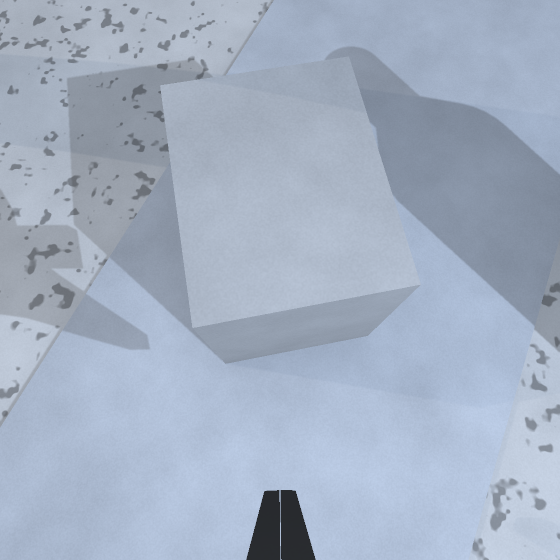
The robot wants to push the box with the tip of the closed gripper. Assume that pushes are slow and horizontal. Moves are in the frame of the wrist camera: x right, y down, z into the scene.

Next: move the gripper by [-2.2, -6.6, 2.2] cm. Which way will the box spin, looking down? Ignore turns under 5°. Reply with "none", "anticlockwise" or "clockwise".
clockwise
